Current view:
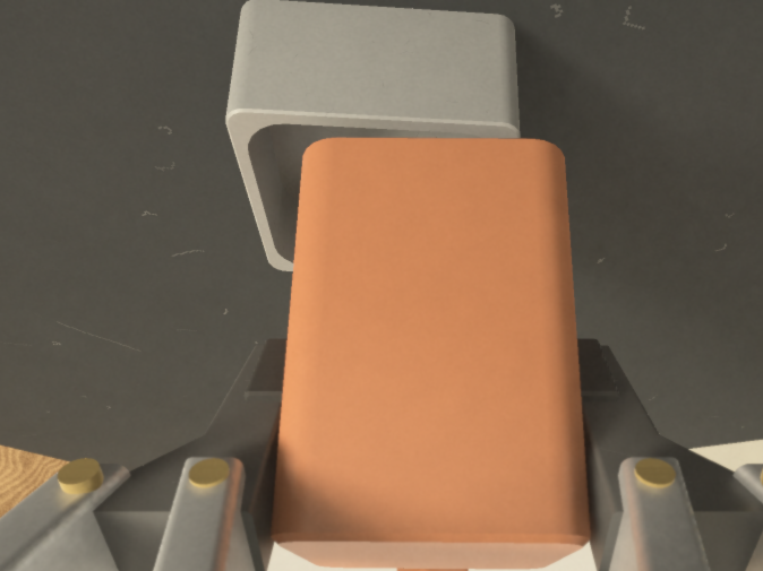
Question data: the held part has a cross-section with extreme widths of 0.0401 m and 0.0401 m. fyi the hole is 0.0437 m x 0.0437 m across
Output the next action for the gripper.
Twist the held part 4° clockwise, as seen from its back end. Move the held part 10.5 mm left and 11.6 mm away from the camera. Then slide it straight in.
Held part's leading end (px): [433, 214]
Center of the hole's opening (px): [376, 210]
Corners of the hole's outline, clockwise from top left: [239, 121], [506, 135], [473, 273], [280, 266]
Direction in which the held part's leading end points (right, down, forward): [0.01, -0.95, 0.32]
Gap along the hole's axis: 8.8 mm
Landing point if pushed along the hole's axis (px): [433, 173]
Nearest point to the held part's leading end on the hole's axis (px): [374, 249]
